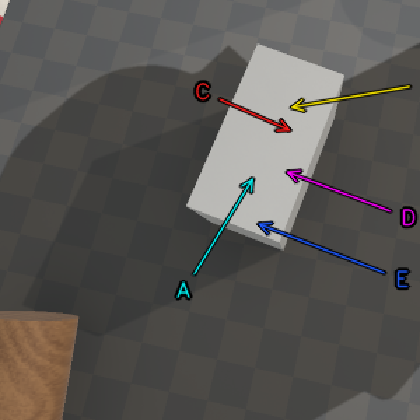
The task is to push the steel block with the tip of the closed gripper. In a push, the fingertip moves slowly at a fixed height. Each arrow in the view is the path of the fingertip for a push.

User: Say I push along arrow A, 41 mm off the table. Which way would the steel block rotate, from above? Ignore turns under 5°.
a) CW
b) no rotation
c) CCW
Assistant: b
